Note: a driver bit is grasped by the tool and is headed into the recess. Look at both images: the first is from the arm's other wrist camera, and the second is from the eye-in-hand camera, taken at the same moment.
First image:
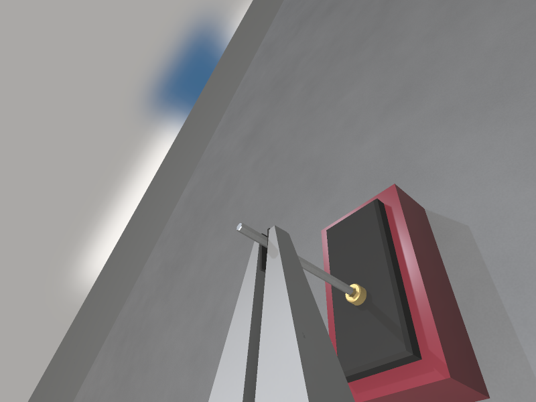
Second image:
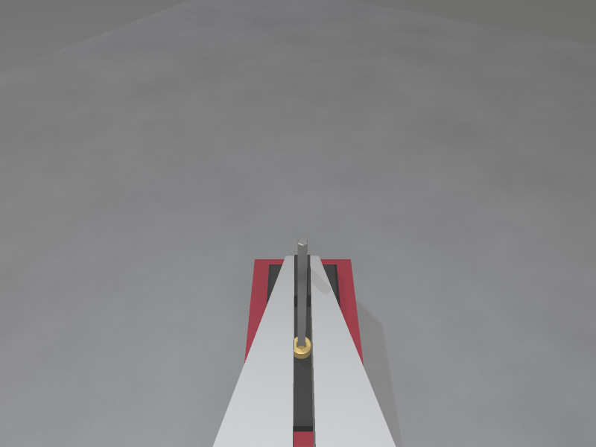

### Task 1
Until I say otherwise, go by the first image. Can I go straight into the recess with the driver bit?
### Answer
Yes. It's lined up and straight, so push it straight in.
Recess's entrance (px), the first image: (352, 292)
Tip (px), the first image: (350, 291)
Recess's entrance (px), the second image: (301, 344)
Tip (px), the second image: (301, 342)
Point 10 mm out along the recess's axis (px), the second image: (301, 329)
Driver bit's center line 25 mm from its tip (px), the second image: (301, 302)
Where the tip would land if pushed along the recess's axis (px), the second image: (301, 344)
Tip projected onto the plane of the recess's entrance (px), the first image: (352, 292)
